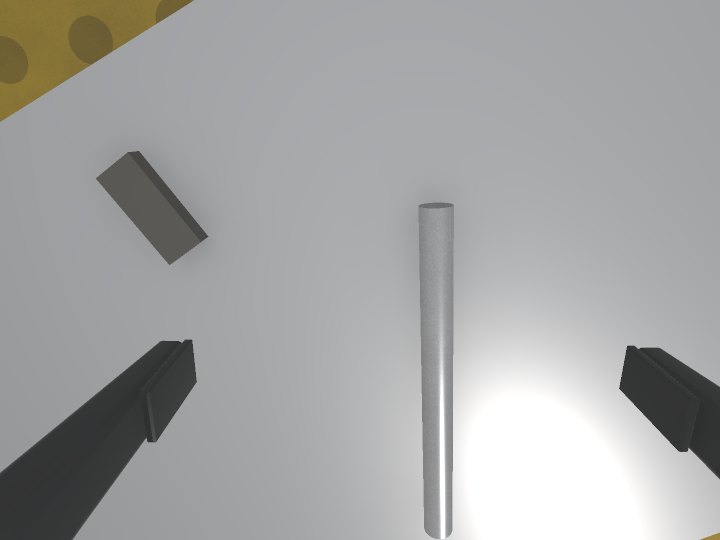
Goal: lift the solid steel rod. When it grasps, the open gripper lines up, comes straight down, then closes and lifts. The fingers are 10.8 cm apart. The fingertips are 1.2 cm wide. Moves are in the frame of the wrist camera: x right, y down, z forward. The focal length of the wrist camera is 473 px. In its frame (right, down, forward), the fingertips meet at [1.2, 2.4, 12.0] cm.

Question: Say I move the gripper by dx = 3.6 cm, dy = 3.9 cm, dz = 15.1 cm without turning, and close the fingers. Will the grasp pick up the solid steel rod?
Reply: Yes
